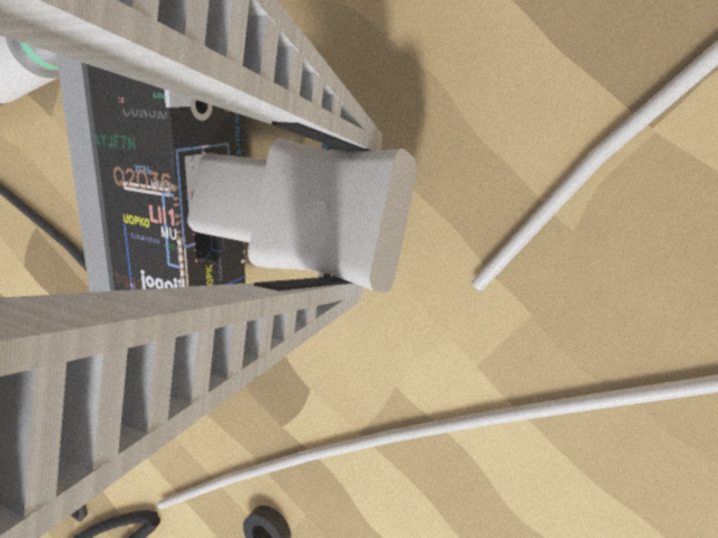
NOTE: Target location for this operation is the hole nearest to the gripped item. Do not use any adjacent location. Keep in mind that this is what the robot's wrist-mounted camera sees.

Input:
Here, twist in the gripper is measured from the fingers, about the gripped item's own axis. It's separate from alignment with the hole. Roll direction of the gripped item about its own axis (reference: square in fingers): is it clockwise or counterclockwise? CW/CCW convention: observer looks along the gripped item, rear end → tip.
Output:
Clockwise
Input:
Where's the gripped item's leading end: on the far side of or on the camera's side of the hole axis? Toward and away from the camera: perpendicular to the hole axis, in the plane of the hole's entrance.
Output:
Camera's side
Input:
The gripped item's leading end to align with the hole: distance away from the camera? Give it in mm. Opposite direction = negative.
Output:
3.8
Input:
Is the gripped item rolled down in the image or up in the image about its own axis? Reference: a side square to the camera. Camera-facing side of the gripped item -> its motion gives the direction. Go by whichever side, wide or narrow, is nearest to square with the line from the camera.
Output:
Up
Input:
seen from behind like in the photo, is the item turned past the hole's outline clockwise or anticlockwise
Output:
clockwise
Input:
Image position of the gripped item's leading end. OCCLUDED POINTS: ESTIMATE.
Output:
(204, 193)
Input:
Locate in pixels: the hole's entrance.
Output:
(209, 223)
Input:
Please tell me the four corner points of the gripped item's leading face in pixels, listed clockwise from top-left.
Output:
(202, 152), (221, 161), (206, 232), (185, 226)
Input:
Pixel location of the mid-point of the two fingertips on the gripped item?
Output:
(360, 217)
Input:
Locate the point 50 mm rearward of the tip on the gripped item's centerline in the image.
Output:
(372, 219)
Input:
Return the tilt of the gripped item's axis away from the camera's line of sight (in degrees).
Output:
48 deg
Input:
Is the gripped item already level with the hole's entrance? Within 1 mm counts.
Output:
Yes
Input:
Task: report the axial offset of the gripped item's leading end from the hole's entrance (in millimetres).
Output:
0.2 mm
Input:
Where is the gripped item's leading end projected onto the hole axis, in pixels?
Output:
(209, 223)
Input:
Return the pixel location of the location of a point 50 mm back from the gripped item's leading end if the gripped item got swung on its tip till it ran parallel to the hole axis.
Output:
(372, 219)
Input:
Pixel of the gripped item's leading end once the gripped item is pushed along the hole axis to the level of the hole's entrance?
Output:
(203, 193)
